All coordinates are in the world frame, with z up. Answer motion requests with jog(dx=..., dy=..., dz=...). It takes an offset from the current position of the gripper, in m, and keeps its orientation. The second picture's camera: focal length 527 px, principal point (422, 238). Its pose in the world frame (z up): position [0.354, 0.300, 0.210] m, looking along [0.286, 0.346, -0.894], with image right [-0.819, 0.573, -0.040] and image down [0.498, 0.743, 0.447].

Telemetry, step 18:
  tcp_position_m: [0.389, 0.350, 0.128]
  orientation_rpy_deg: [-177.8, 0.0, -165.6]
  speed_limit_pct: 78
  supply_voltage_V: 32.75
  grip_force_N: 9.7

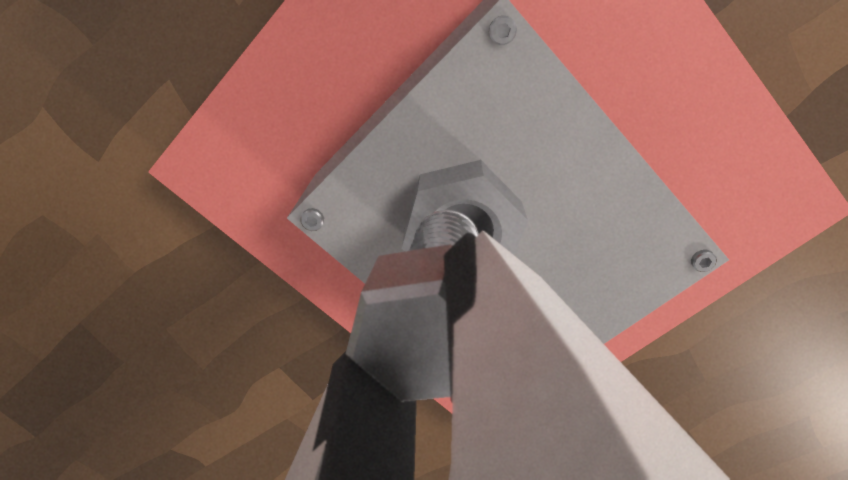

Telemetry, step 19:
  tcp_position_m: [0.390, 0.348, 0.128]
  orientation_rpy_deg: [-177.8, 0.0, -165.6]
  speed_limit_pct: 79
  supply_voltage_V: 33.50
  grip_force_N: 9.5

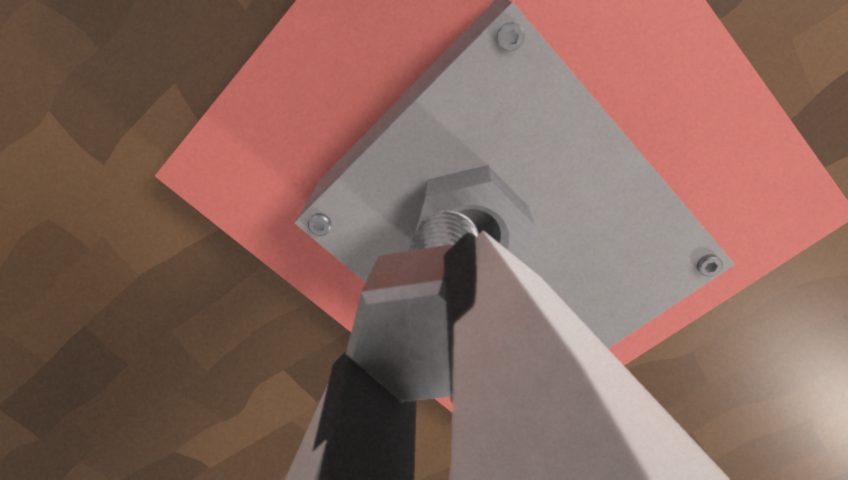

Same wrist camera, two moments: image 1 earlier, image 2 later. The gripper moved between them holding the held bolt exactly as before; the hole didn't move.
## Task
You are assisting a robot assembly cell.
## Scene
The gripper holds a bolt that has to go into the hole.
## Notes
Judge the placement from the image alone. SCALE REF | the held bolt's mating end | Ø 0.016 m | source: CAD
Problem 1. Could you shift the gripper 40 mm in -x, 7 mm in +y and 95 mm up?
jog(dx=-0.040, dy=0.007, dz=0.095)
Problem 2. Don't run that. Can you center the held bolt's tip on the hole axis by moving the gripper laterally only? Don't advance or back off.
jog(dx=-0.002, dy=0.008, dz=0.000)
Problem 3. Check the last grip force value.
9.5 N
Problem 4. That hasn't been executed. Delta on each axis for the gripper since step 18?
[0.001, -0.002, 0.000]
